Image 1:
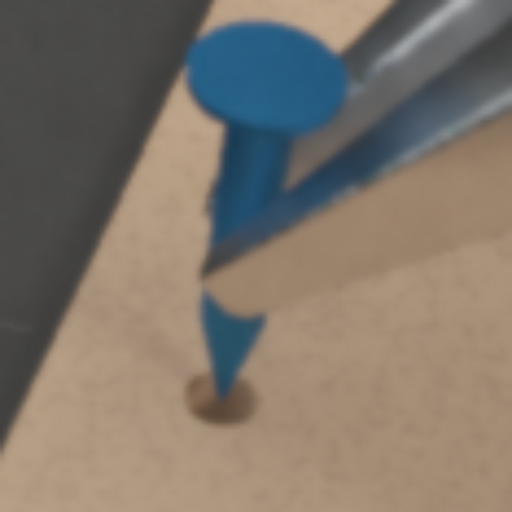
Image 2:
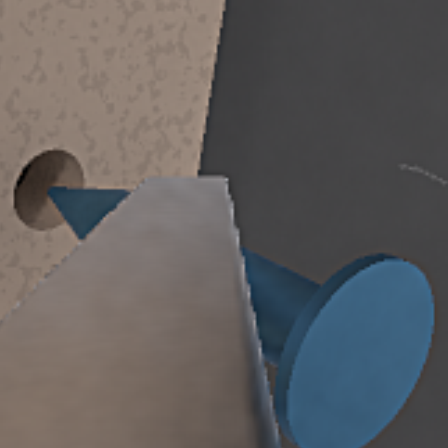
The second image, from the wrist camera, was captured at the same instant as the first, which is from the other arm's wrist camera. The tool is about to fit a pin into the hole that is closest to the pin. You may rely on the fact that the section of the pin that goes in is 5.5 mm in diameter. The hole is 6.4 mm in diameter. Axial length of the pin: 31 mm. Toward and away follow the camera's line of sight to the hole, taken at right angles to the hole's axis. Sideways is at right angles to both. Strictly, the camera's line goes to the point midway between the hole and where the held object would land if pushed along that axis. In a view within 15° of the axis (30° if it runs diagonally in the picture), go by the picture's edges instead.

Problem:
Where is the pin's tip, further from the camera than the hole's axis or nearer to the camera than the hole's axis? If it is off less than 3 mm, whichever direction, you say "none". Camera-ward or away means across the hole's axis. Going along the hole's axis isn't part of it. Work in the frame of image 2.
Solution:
none
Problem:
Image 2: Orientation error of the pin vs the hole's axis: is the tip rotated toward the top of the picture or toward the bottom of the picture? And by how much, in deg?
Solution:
0 degrees
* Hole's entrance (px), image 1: [221, 398]
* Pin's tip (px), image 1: [221, 395]
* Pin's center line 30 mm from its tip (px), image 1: [265, 87]
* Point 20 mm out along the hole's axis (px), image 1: [249, 200]
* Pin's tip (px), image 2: [52, 191]
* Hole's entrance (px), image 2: [49, 190]
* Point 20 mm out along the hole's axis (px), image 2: [226, 287]
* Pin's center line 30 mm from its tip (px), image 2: [348, 352]
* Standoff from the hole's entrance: 0.4 mm
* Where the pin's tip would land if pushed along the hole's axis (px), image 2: [49, 190]
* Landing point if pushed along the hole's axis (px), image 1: [221, 398]
